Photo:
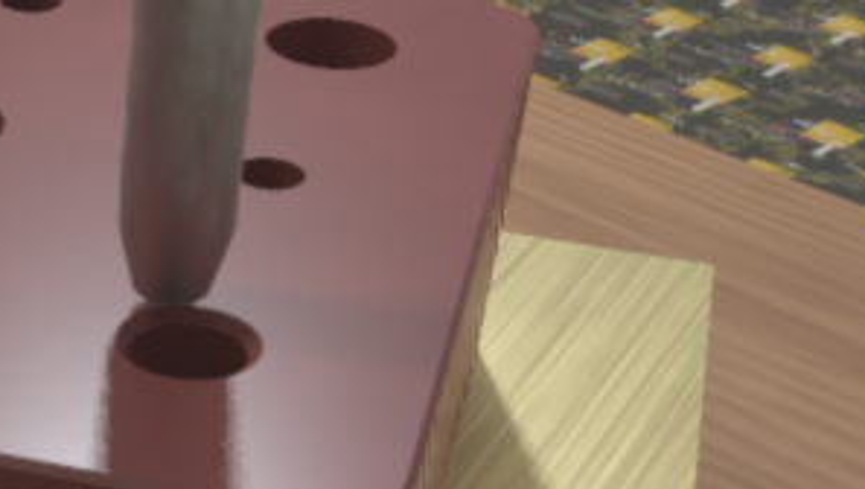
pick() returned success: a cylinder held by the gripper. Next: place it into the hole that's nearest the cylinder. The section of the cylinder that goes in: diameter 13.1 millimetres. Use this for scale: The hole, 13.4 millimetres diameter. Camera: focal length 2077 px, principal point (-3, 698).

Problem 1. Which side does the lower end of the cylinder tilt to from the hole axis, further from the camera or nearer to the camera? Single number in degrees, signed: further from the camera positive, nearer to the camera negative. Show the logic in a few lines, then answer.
If it were straight, the cylinder would be seen about 62° from end-on
It's seen about 62° from end-on
Its tail end leans 62 - 62 = 0°
So: 0

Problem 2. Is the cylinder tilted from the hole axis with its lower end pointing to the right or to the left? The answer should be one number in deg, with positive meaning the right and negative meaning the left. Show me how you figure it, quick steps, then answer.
Lower end at (171, 285)
30 mm back along its center line: (194, 24)
If it were straight, that would be at (194, 24)
The difference has a component of 0.0 px to the left
At about 9.73 px/mm, that's 0.0 / 9.73 = 0.0 mm
Its tail end leans asin(0.0 / 30) = 0° that way
So: 0

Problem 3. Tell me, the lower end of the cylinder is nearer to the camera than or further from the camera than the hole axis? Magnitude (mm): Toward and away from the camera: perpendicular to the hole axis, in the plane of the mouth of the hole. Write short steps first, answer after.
Lower end at (171, 285), hole at (189, 341)
Gap along the axis ≈ 2.5 mm
Pushed straight in, it lands at (169, 305)
Its miss has a component of 34.3 px further from the camera
Scale that way ≈ 4.43 px/mm
Offset = 34.3 / 4.43 = 7.7 mm
So: 7.7 mm further

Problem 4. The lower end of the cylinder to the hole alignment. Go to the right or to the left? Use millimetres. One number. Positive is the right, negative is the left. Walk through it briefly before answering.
Lower end at (171, 285), hole at (189, 341)
Gap along the axis ≈ 2.5 mm
Pushed straight in, it lands at (169, 305)
Its miss has a component of 22.9 px to the left
Scale that way ≈ 8.99 px/mm
Offset = 22.9 / 8.99 = 2.5 mm
So: 2.5

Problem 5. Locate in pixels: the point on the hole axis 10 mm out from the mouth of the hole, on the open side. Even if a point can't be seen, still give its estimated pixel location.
(196, 259)

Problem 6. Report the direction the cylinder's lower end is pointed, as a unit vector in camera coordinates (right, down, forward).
[-0.03, 0.77, 0.64]
